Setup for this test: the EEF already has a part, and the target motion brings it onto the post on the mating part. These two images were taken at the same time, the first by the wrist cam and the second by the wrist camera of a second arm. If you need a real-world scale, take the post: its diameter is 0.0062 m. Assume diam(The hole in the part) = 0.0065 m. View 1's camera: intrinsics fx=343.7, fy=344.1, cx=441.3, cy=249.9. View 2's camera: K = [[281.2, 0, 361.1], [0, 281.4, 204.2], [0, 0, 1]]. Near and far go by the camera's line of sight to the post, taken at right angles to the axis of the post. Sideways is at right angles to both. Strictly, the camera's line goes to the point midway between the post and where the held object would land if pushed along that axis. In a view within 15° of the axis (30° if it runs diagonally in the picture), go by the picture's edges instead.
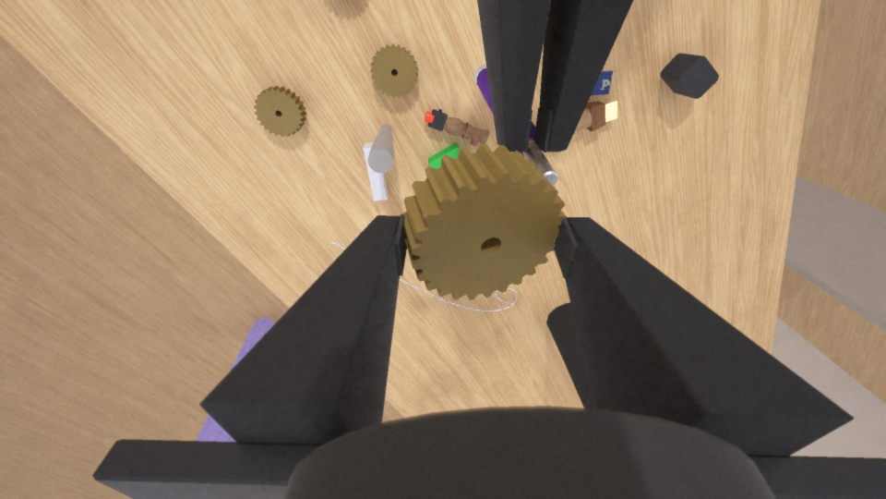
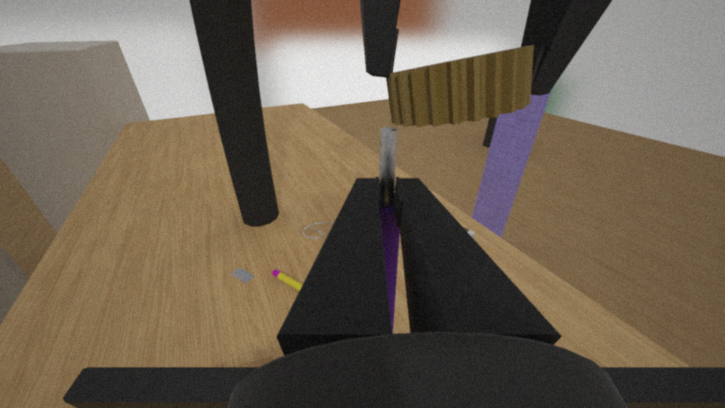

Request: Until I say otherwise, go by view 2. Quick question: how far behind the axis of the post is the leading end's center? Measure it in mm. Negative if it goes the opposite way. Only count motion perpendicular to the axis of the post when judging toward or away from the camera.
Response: 14.6
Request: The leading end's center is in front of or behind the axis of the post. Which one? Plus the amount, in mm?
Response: behind, 14.6 mm
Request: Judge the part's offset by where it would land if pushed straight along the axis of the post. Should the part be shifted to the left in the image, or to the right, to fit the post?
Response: It should be shifted to the left.
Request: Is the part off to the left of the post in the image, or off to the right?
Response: It's off to the right.
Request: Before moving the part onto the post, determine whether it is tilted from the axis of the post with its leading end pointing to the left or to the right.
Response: right
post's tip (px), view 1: (549,180)
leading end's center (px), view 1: (472,212)
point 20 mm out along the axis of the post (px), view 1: (571,215)
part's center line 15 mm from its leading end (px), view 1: (488,240)
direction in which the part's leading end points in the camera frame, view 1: [-0.26, -0.65, 0.71]
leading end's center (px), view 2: (455,111)
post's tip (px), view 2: (389,128)
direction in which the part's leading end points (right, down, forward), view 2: [0.18, 0.89, 0.41]
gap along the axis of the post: 4.5 mm
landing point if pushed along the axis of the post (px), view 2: (453,123)
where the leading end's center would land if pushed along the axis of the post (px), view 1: (470,205)
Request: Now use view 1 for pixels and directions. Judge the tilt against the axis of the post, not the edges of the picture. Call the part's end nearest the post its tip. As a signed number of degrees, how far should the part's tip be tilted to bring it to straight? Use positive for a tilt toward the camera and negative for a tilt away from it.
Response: -6°
